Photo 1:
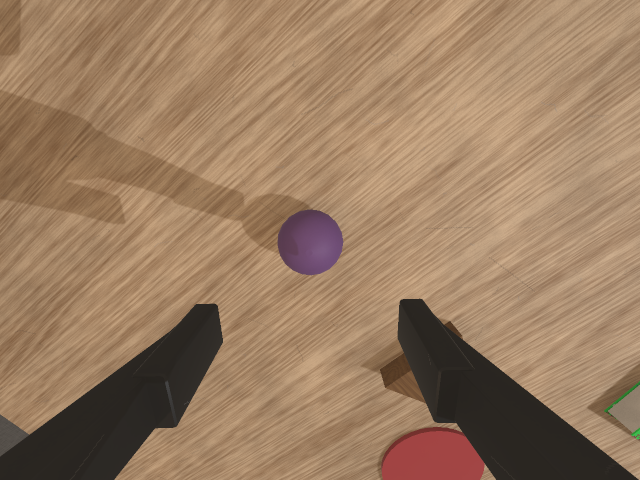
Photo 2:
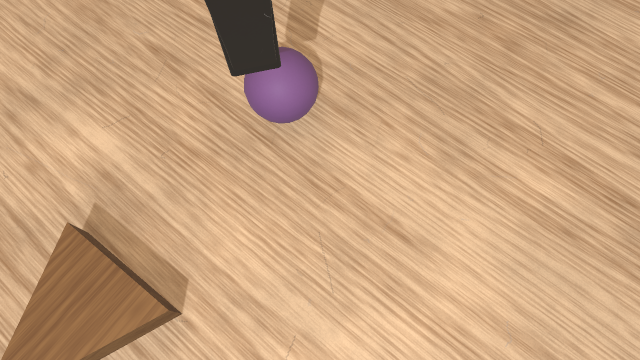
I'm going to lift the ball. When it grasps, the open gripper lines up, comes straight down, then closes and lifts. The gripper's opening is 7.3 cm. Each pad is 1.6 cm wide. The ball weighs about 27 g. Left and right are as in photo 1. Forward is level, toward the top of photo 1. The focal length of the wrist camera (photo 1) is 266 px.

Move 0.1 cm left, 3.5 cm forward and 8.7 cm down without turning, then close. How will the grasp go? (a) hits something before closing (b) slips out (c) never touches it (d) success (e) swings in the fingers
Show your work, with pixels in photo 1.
Open fingertips: (260, 206) and (366, 203)
Their height above the table: 1.1 cm
Way in: clear.
The fingers overlap it by 2.6 cm from their tips.
They meet a corner or a slope.
That's too steep for friction to hold.
Answer: b
